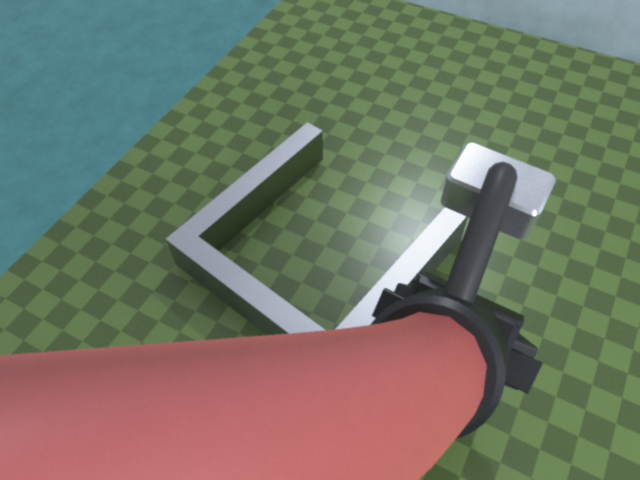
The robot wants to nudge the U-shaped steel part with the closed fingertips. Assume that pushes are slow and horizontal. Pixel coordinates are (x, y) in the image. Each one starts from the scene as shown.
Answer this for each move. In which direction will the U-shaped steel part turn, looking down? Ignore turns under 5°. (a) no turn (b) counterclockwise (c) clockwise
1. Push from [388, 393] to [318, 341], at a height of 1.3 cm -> c
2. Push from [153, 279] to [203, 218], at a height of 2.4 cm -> c
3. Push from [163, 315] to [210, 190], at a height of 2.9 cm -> c
